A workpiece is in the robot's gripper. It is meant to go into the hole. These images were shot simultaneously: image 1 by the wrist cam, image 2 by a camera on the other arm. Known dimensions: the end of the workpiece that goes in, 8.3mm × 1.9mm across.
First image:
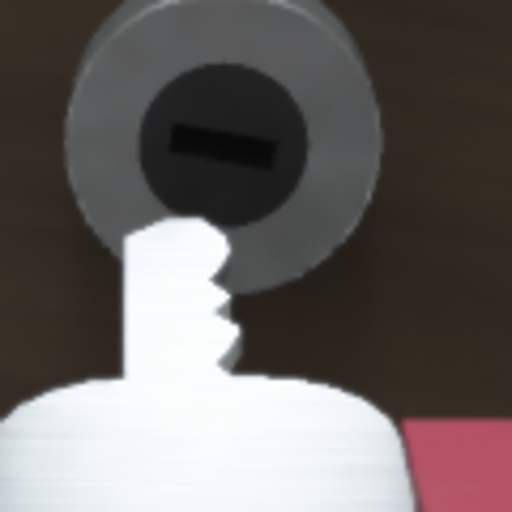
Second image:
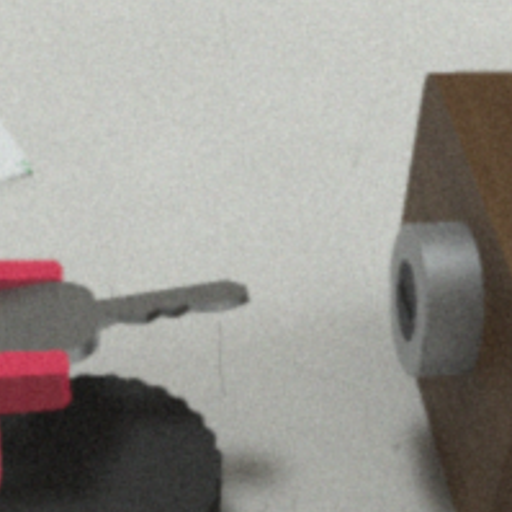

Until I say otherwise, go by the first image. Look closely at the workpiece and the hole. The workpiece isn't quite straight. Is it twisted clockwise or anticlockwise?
anticlockwise
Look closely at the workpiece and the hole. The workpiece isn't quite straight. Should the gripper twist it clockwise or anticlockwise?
clockwise
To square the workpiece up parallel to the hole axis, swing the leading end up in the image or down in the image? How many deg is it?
7° down
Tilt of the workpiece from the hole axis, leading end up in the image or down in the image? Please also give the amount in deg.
7° up
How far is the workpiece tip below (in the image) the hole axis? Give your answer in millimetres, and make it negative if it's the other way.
-0.8
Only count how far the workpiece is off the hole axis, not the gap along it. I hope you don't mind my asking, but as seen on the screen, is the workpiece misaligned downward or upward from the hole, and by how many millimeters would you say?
Upward, 0.8 mm
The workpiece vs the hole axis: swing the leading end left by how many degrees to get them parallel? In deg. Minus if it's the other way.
-1
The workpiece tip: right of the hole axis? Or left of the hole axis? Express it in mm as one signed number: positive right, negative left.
-3.2
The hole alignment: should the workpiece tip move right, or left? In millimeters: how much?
3.2 mm right
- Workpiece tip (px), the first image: (183, 231)
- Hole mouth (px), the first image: (223, 146)
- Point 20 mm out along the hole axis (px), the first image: (226, 214)
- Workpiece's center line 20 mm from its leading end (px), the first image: (189, 356)
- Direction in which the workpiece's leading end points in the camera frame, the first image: [-0.02, -0.44, 0.90]
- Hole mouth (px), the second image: (406, 300)
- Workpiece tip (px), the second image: (247, 293)
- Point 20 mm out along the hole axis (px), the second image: (292, 305)
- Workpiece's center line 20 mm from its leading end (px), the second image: (133, 311)
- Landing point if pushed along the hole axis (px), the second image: (402, 287)
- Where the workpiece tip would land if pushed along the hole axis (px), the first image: (184, 137)
